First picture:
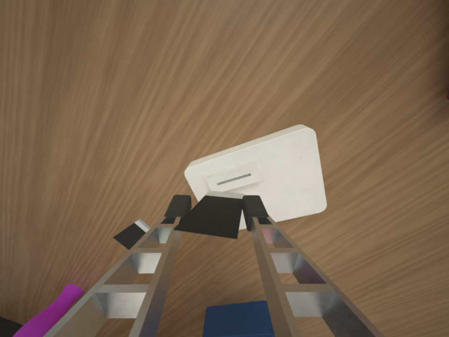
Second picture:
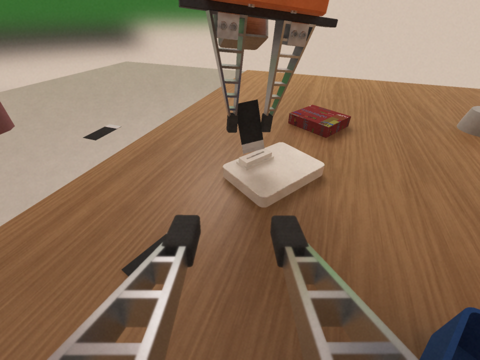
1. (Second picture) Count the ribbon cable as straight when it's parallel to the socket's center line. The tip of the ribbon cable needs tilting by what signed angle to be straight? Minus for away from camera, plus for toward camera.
-13°
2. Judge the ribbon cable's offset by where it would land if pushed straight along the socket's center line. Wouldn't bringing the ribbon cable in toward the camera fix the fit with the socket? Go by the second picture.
No
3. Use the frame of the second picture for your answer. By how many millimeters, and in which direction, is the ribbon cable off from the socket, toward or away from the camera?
7 mm toward the camera
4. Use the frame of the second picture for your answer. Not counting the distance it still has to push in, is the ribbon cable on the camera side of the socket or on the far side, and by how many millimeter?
On the camera side, 7 mm.
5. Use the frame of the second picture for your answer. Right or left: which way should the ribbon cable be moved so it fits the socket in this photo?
right
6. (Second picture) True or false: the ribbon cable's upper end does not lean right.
true
